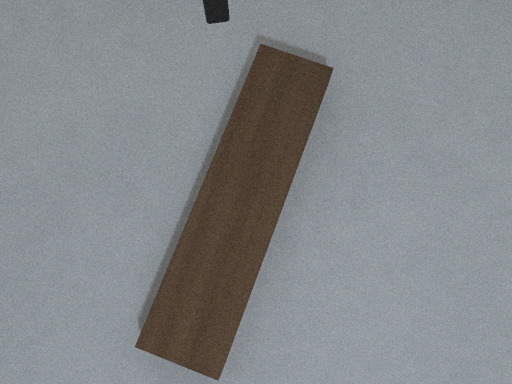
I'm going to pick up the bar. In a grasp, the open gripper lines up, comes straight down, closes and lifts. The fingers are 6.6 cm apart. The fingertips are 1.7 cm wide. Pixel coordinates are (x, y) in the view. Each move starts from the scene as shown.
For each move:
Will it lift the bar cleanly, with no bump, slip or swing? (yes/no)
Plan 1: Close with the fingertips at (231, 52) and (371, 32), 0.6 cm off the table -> no
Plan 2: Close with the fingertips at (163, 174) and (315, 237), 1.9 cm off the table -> no
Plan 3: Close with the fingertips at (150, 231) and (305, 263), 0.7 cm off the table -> yes
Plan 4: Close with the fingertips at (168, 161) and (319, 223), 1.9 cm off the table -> no
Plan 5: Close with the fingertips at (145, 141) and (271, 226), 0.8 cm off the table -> no
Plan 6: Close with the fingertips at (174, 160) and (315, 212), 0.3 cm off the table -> yes
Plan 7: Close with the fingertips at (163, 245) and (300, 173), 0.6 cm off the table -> no
